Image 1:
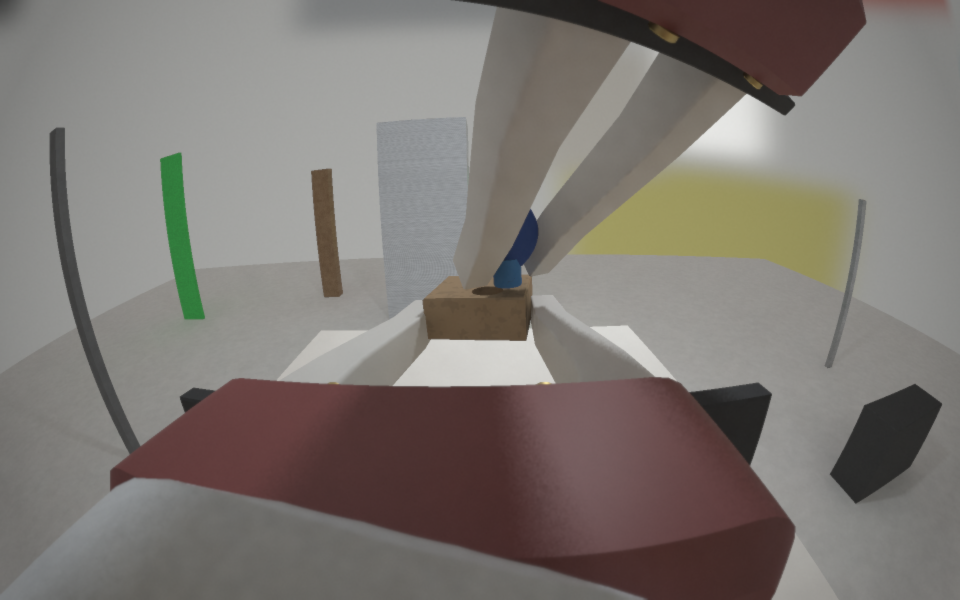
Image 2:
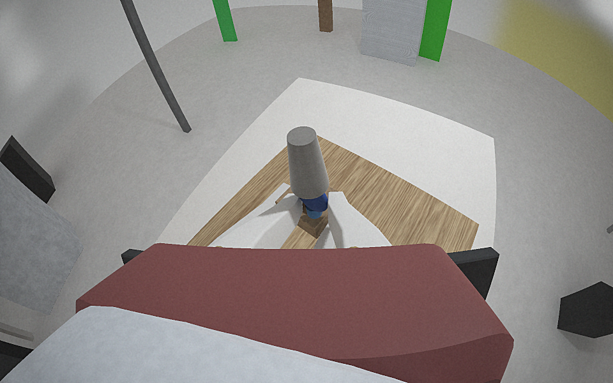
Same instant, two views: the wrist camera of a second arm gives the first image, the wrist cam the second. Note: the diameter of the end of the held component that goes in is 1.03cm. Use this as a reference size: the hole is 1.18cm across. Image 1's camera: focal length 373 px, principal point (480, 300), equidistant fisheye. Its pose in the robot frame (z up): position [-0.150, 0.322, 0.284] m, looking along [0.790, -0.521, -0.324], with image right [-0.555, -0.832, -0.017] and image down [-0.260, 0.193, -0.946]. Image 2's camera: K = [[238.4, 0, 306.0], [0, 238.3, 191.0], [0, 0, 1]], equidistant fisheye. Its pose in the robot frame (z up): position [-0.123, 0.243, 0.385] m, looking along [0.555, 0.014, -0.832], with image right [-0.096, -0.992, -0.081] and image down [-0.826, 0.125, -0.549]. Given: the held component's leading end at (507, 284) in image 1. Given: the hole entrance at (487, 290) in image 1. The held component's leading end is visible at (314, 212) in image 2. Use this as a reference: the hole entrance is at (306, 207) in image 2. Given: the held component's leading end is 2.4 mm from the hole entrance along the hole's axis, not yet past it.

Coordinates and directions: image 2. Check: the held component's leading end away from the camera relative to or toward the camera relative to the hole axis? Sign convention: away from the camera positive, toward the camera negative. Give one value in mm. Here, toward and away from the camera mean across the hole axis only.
-6
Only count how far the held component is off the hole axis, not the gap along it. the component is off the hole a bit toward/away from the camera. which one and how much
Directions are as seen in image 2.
toward, 6 mm
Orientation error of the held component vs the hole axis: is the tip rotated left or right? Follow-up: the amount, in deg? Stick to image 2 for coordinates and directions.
0.0°
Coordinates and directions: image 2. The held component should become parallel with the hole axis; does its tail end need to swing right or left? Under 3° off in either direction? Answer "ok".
ok
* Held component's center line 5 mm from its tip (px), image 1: (507, 271)
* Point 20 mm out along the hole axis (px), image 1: (483, 237)
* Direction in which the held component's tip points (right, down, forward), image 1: [0.07, 0.95, 0.30]
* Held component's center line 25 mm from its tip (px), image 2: (310, 190)
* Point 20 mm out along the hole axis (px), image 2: (303, 190)
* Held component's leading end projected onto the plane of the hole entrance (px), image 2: (315, 214)
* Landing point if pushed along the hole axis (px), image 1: (508, 290)
